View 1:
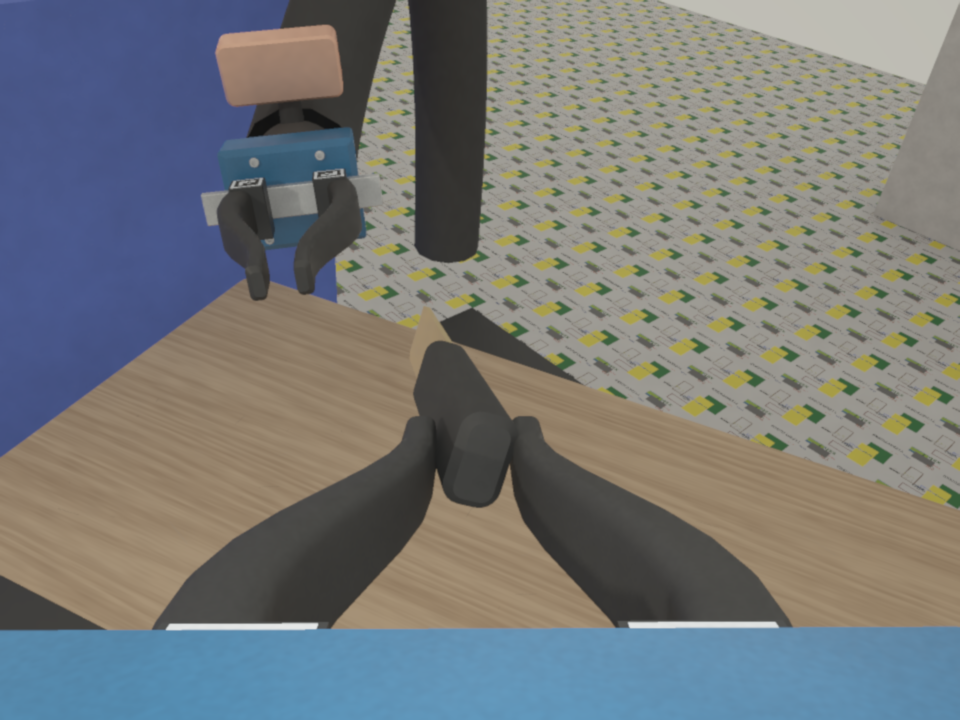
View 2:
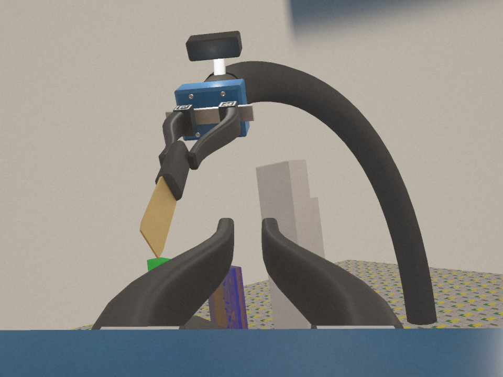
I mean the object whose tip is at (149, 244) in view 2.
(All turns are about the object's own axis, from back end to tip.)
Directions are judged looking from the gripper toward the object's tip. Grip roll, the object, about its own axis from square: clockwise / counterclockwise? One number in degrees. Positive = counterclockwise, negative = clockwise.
-17.4

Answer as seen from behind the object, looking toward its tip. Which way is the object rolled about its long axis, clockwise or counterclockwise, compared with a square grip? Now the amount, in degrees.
Clockwise, 17.4 deg

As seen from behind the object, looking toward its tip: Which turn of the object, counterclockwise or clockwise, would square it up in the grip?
Counterclockwise
